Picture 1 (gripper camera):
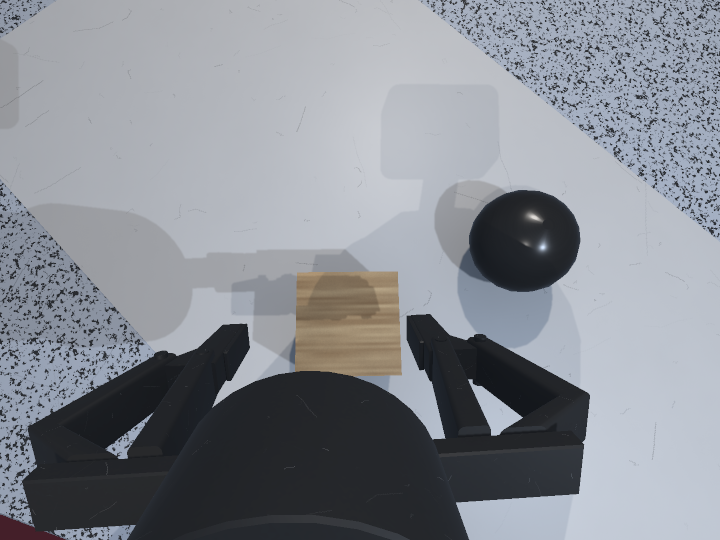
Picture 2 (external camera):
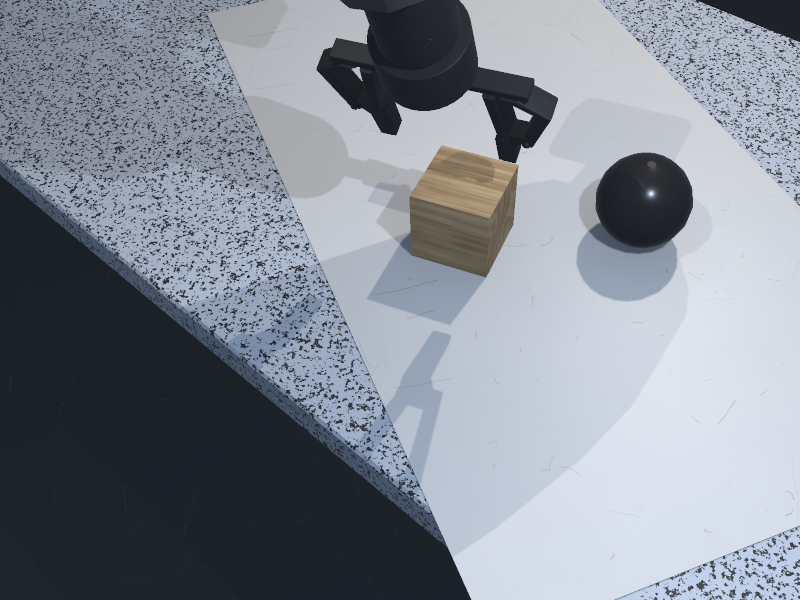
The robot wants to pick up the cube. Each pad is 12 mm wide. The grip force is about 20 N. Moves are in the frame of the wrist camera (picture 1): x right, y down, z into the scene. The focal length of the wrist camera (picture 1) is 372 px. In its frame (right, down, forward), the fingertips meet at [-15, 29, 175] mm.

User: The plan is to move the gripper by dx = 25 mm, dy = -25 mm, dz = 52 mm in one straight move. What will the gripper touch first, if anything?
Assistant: The cube
